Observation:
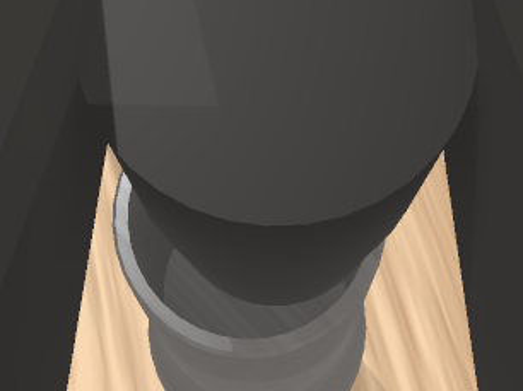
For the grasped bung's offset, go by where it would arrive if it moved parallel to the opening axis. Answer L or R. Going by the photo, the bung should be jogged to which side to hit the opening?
L
